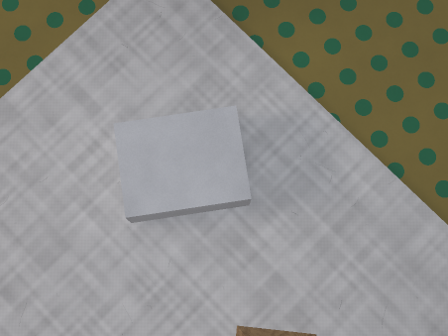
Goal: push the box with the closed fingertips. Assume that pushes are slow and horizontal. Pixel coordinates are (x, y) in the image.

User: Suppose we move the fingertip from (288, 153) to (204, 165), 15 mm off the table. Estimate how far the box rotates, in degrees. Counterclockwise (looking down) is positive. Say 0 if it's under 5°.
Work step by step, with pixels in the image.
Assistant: In the image, it goes mostly left.
The center of mass is at (182, 165).
The push's line passes through the center of mass.
Pushing left, through the center of mass, slides it with almost no turn.
Answer: 0
